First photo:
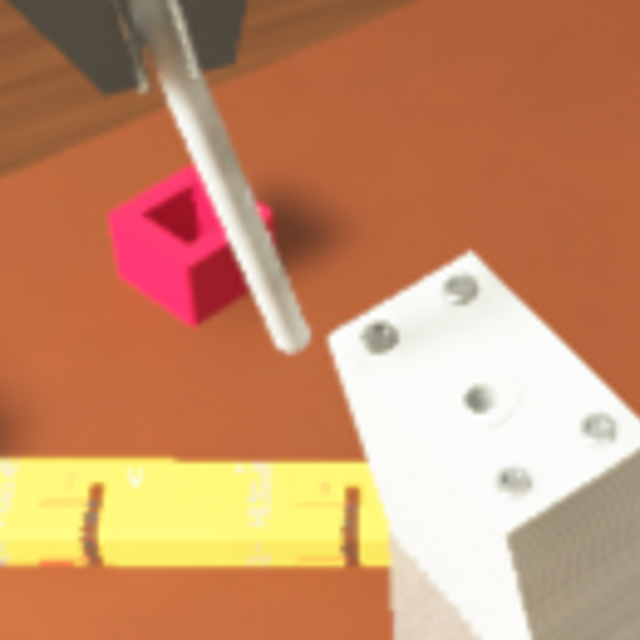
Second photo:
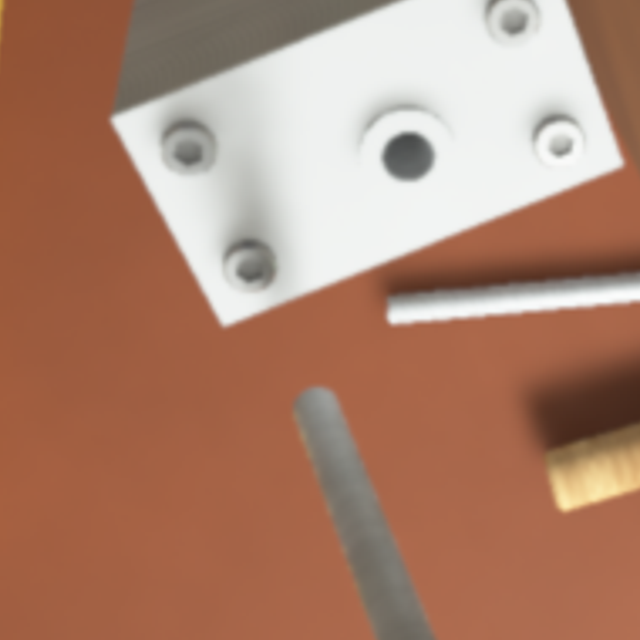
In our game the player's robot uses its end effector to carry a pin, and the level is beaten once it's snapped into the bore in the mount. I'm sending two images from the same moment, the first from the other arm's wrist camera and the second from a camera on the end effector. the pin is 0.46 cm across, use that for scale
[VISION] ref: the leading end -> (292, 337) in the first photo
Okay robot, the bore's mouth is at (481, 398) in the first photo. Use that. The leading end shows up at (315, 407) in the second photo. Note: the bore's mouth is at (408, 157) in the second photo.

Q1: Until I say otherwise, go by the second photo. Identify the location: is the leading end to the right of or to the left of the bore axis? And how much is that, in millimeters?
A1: 13.4 mm left

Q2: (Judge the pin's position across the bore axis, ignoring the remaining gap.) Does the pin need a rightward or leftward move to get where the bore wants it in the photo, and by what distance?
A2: Rightward, 13.4 mm

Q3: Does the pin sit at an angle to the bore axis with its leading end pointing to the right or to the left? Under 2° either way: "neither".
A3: Left

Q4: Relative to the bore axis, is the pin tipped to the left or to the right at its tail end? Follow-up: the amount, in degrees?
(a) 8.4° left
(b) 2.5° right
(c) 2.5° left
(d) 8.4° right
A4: d

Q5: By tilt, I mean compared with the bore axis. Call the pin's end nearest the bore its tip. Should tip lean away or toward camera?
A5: away

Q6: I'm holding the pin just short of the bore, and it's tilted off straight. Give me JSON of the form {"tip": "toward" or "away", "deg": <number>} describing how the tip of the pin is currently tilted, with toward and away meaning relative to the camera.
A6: {"tip": "toward", "deg": 2.6}

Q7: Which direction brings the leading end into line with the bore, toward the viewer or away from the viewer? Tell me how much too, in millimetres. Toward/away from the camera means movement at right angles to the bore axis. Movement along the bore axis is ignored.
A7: 21.6 mm toward

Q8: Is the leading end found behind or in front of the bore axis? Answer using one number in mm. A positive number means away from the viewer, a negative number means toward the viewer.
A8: 21.6
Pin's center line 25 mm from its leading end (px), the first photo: (246, 228)
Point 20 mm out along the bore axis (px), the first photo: (458, 299)
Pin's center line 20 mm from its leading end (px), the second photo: (358, 517)
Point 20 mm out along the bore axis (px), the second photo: (429, 237)
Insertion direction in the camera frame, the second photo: [-0.19, -0.48, 0.86]
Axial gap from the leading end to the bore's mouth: 9.9 mm
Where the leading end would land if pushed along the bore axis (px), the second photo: (311, 361)
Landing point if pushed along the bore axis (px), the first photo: (309, 383)
